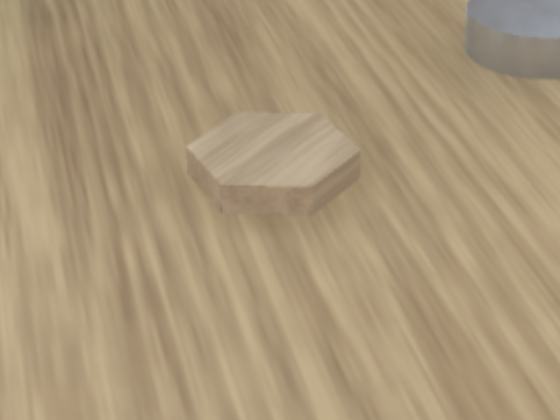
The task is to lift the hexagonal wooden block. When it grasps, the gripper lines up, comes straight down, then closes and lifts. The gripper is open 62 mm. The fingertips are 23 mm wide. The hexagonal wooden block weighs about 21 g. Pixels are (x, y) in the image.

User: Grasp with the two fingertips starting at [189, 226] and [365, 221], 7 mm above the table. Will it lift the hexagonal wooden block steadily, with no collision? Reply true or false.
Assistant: false
